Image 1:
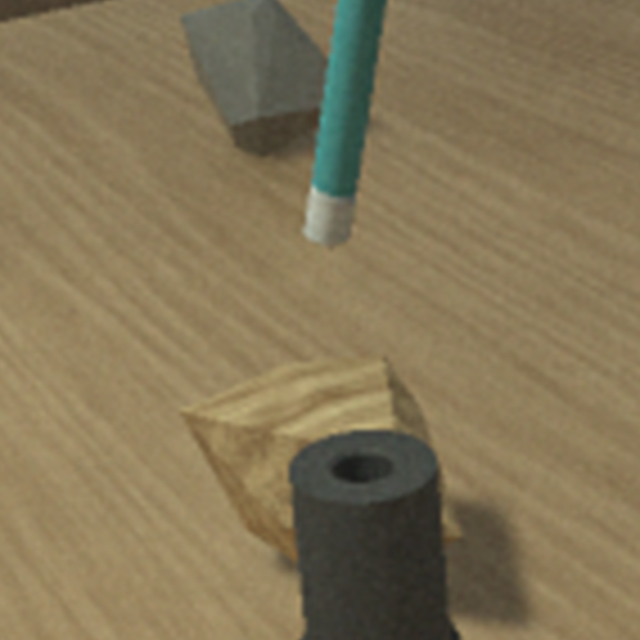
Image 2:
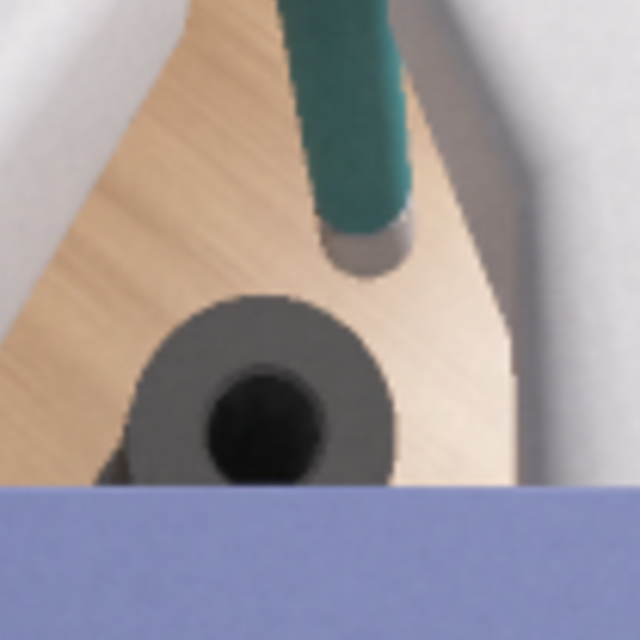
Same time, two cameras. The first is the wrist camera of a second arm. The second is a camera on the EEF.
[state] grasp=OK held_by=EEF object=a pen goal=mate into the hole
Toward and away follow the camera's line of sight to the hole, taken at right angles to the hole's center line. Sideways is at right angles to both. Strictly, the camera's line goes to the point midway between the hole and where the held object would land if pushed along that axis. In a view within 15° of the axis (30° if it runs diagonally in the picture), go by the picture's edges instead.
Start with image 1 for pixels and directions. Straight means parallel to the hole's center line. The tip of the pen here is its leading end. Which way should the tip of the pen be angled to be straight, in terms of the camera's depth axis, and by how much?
Toward the camera, 6°
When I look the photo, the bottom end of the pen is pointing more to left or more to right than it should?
left
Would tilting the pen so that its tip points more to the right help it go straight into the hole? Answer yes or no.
yes
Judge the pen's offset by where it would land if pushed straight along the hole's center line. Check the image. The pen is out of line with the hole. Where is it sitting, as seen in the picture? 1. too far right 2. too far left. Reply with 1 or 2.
2
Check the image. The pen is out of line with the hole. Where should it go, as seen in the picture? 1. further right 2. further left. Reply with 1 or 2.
1
